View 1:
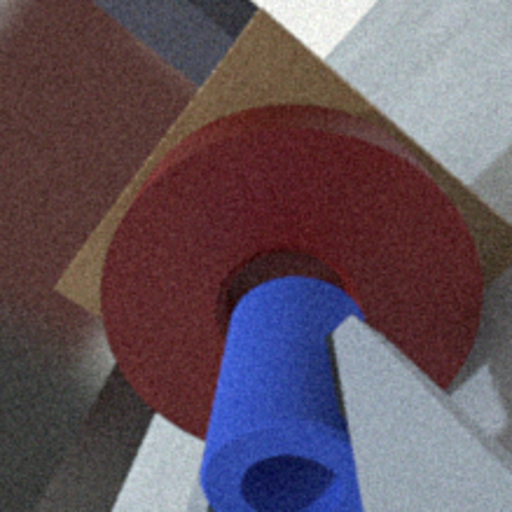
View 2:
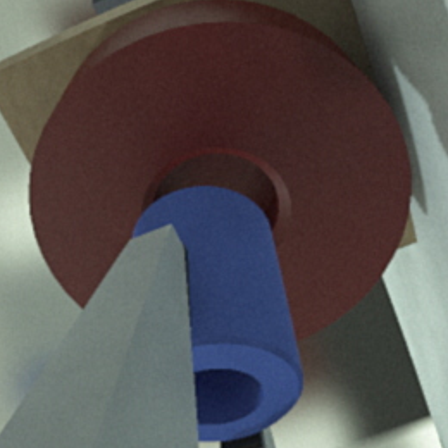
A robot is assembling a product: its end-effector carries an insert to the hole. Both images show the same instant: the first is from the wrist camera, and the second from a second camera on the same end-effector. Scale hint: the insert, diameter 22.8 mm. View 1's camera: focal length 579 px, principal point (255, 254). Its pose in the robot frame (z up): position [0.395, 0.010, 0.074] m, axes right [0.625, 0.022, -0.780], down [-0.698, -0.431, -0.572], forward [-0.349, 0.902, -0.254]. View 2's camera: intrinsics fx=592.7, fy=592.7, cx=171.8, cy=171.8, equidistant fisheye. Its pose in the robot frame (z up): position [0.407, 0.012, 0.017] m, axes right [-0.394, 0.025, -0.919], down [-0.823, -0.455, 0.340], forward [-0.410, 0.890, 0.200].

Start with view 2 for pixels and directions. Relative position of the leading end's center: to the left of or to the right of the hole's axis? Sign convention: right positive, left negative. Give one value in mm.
-3
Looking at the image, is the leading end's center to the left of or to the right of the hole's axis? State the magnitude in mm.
3 mm left
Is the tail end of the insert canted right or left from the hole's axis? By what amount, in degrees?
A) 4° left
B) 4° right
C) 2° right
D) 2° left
C
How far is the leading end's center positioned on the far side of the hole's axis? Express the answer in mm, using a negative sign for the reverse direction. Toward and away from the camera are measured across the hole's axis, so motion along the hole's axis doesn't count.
-3
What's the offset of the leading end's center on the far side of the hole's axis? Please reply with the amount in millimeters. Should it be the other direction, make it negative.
-3
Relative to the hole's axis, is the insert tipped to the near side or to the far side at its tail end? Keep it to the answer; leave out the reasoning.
far side
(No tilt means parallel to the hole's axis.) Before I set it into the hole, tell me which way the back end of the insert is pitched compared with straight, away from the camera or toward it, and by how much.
Away from the camera by 6°
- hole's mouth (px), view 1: (287, 312)
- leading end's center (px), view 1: (297, 334)
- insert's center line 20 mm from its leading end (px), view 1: (293, 424)
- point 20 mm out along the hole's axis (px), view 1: (290, 377)
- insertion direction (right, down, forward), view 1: [0.02, -0.43, 0.90]
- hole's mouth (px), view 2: (216, 216)
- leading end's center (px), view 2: (202, 244)
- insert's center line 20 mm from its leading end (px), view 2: (209, 336)
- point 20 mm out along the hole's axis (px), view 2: (221, 282)
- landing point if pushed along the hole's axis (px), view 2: (200, 202)
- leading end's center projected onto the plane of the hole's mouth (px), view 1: (294, 294)
